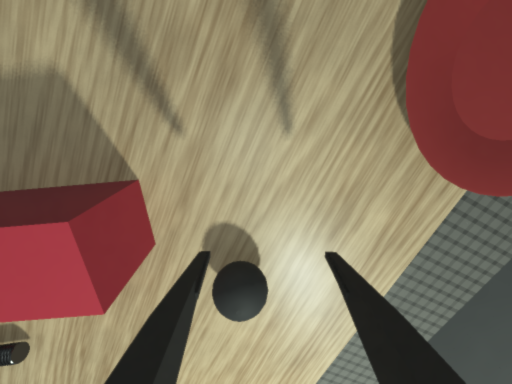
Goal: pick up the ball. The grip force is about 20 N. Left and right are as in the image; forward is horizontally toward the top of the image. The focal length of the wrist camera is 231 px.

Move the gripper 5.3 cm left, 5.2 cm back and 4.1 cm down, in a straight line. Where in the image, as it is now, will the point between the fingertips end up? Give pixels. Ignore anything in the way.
(202, 277)

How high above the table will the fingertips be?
2.5 cm

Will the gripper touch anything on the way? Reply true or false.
true

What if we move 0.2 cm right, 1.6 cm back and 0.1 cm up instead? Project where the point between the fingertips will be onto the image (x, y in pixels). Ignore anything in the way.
(270, 276)

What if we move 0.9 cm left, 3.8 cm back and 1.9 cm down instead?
(253, 282)

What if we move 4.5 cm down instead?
(264, 220)

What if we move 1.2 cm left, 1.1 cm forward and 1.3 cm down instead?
(248, 227)

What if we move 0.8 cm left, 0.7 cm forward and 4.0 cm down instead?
(254, 215)

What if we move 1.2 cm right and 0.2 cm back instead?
(286, 257)

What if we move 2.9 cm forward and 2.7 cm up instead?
(272, 235)
